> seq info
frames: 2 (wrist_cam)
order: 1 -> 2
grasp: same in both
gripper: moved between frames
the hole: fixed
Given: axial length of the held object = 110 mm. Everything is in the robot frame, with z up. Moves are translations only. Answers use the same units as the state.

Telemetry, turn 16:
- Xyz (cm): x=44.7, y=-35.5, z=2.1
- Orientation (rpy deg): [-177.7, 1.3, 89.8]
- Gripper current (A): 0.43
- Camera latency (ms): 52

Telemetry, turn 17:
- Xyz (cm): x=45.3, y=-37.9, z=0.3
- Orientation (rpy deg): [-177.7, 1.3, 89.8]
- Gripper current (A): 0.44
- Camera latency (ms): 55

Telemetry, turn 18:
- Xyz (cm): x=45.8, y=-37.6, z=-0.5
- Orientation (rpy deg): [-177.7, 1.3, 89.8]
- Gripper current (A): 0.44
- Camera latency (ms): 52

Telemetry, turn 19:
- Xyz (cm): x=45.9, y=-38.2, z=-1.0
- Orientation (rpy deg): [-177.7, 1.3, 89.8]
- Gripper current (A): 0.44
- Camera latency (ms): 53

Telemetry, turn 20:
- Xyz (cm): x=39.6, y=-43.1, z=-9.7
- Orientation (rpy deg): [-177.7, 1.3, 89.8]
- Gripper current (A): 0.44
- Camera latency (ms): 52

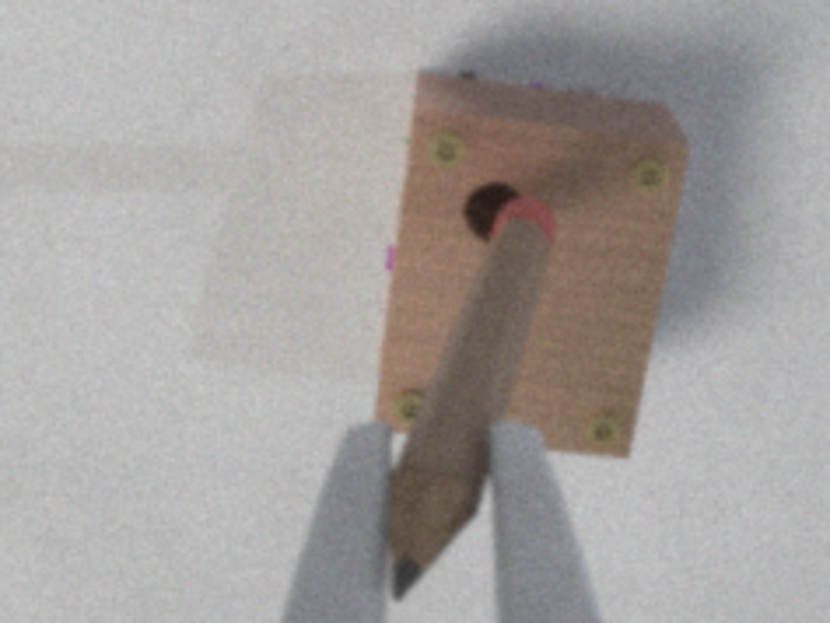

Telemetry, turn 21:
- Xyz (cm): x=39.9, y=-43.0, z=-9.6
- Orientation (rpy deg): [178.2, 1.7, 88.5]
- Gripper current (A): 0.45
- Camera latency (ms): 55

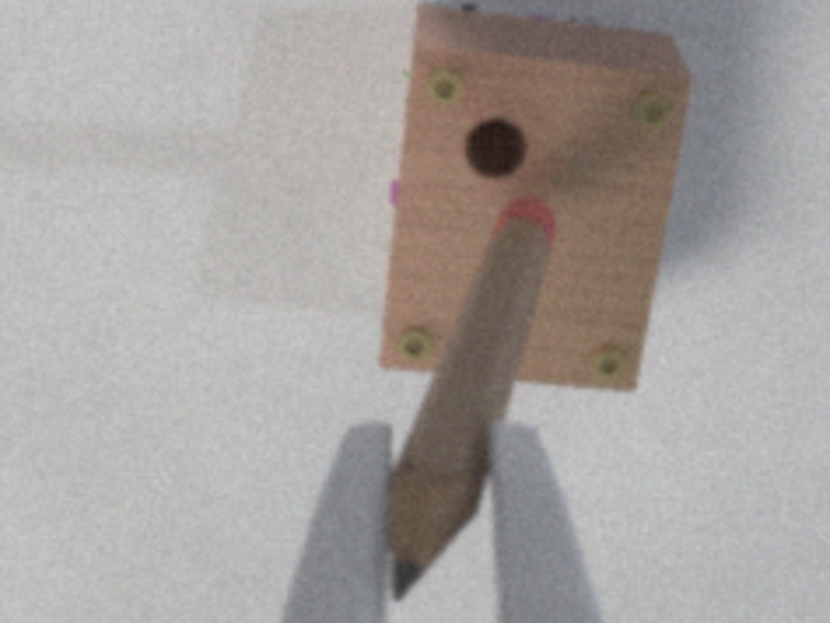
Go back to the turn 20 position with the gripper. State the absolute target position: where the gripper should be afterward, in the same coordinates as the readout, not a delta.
x=39.6, y=-43.1, z=-9.7
